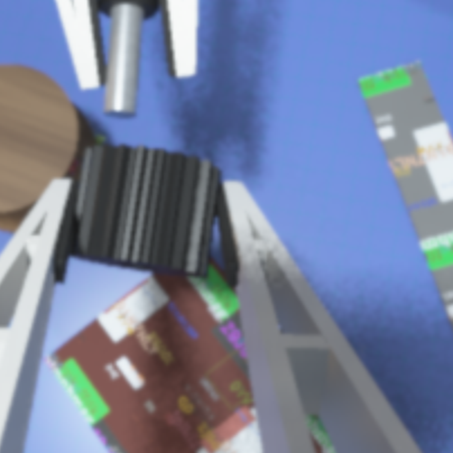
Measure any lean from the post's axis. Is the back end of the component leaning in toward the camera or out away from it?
toward

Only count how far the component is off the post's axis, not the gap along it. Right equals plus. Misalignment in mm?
7.3 mm

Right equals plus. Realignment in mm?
-7.3 mm

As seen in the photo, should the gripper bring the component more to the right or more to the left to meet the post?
It should bring it more to the left.

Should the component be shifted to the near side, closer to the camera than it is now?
No

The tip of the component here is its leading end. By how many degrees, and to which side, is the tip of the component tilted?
5° to the right

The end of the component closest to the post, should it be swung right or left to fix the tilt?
It should be swung left.
